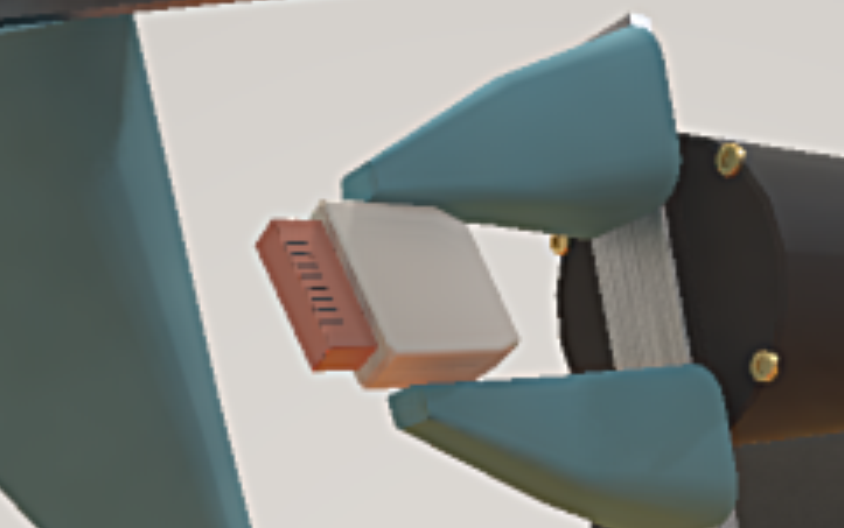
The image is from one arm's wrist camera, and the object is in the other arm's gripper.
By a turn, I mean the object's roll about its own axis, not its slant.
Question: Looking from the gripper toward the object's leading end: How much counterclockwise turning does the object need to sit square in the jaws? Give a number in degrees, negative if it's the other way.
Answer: 18
